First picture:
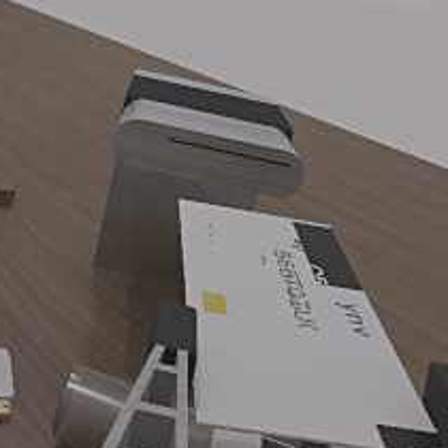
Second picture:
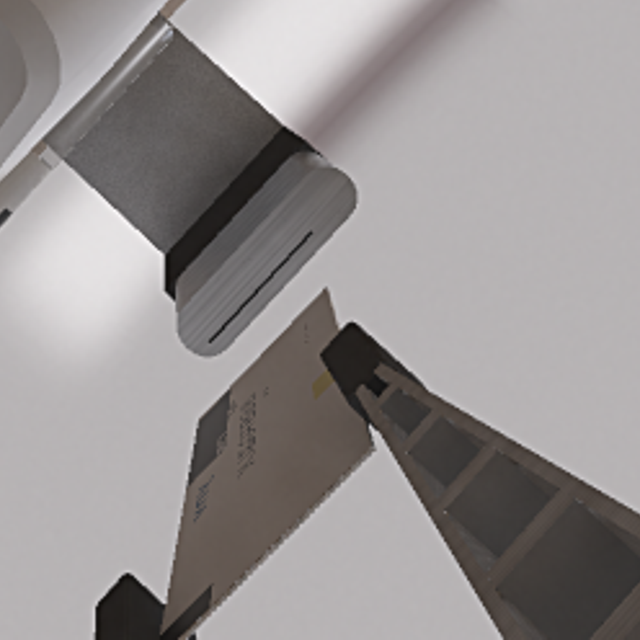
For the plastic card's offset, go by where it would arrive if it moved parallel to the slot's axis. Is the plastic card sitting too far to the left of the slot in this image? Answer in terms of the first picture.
No
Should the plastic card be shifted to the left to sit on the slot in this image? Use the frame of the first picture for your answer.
Yes
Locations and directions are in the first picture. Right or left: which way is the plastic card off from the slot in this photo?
It's off to the right.
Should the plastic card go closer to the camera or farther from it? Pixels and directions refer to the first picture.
Closer
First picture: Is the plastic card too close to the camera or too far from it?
Too far
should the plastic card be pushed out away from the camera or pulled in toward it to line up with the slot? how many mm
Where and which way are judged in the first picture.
pulled in toward the camera, 5.5 mm
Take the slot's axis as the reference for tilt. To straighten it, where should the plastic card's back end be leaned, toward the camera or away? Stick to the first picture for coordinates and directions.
It should be leaned toward the camera.
